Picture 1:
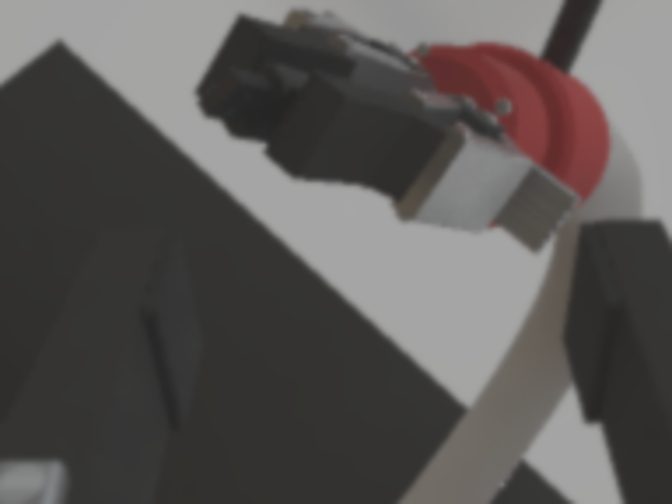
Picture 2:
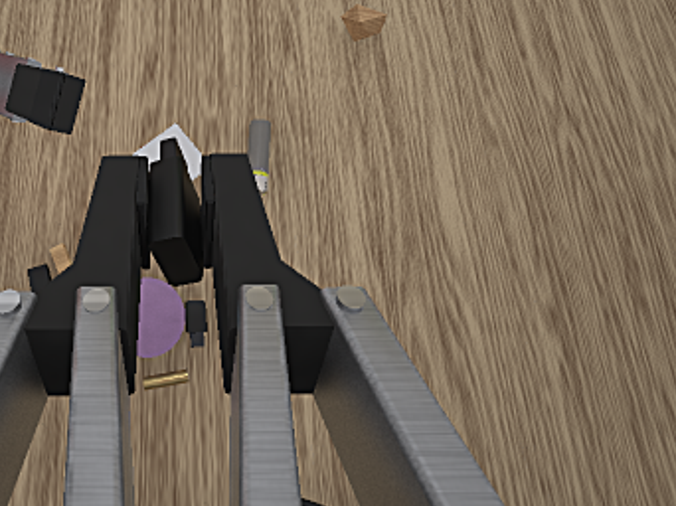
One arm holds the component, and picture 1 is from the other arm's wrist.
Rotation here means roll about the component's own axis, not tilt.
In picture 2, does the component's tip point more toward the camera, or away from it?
away
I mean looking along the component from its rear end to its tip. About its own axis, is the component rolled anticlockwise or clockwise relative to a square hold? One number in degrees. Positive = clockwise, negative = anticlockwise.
-17
